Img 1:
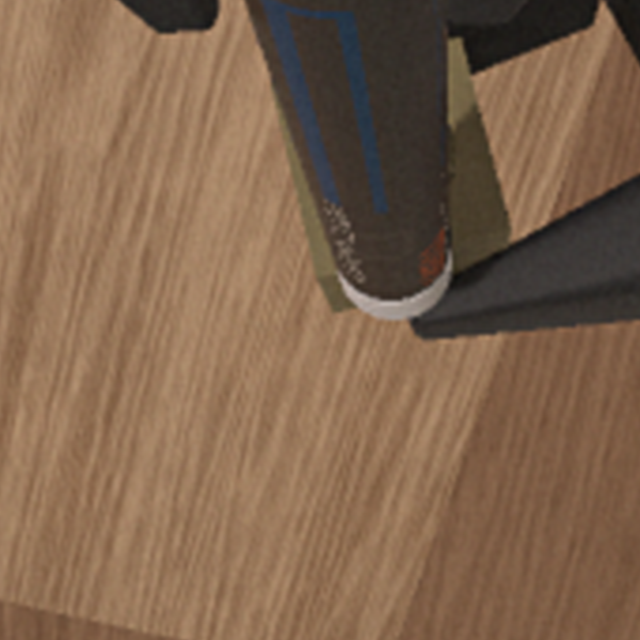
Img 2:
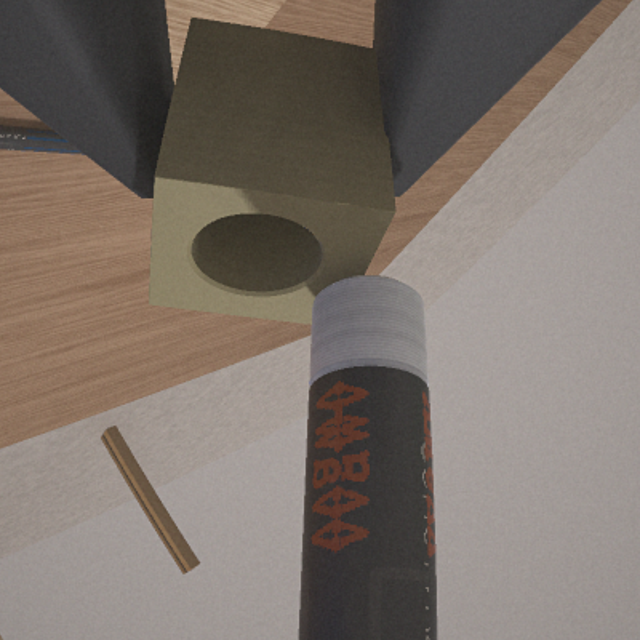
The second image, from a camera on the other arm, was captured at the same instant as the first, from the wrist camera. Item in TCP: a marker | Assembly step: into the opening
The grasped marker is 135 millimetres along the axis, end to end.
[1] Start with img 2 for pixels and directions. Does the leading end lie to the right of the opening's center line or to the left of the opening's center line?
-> Right
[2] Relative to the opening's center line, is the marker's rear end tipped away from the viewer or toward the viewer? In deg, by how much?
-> Toward, 1 degree
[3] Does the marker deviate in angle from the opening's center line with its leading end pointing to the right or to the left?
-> Right
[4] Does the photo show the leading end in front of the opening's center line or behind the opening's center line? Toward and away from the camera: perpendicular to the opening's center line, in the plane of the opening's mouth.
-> Behind
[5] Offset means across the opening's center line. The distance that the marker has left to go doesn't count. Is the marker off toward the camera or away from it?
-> away
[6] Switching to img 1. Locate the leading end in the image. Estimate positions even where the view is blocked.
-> (395, 265)
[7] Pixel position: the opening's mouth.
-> (395, 150)
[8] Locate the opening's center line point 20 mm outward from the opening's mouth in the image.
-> (389, 109)
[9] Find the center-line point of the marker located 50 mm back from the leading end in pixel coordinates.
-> (376, 160)
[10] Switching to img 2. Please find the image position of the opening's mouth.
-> (256, 258)
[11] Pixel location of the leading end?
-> (368, 302)
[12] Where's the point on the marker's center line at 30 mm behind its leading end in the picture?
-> (369, 524)
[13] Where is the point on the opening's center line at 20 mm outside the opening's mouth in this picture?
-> (248, 403)
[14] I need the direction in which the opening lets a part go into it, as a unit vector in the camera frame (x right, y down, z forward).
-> [0.00, -0.83, 0.56]
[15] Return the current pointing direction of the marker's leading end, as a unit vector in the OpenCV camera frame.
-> [0.03, -0.82, 0.57]
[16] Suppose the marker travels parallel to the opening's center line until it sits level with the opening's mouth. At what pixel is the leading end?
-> (367, 290)
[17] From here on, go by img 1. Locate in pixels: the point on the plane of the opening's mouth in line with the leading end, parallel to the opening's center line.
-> (395, 268)
